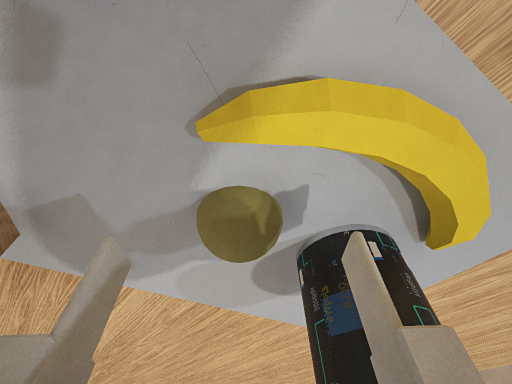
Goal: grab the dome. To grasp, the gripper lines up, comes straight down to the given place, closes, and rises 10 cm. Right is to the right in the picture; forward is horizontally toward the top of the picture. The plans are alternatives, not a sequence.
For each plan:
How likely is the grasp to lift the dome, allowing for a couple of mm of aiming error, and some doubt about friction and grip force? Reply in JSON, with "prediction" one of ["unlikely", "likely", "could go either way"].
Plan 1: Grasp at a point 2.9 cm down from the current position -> {"prediction": "unlikely"}
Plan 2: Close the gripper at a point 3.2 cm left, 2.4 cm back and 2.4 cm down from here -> {"prediction": "unlikely"}
